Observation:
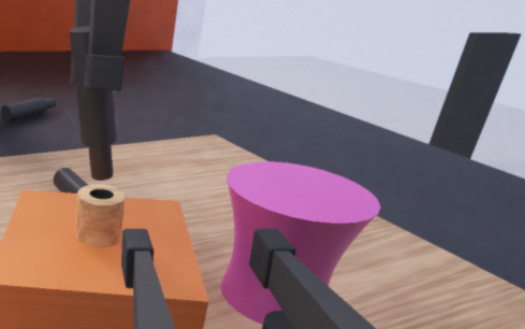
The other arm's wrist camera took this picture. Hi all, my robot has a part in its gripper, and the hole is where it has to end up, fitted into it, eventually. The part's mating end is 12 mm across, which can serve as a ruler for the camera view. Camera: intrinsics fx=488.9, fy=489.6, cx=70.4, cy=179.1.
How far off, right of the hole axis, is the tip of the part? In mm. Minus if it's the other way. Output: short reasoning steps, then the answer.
Tip at (102, 175), hole at (101, 193)
Gap along the axis ≈ 8.6 mm
Pushed straight in, it lands at (101, 190)
Its miss has a component of 0.7 px left
Scale that way ≈ 1.87 px/mm
Offset = 0.7 / 1.87 = 0.4 mm
Answer: -0.4
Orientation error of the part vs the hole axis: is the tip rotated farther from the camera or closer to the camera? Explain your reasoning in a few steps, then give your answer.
If it were straight, the part would be seen about 67° from end-on
It's seen about 65° from end-on
Its back end leans 67 - 65 = 2° closer to the camera, so its tip points farther from the camera
Answer: Farther
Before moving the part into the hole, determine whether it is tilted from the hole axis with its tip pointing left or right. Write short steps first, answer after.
Tip at (102, 175)
50 mm back along its center line: (94, 83)
If it were straight, that would be at (109, 82)
The difference has a component of 15.3 px left
At about 2.04 px/mm, that's 15.3 / 2.04 = 7.5 mm
Its back end leans asin(7.5 / 50) = 9° that way, so its tip points right
Answer: Right
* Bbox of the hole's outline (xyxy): [90, 188, 113, 199]
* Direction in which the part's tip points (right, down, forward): [0.11, 0.90, 0.43]
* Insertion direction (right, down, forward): [-0.05, 0.91, 0.41]
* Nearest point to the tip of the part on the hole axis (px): (102, 179)
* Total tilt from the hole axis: 9 degrees
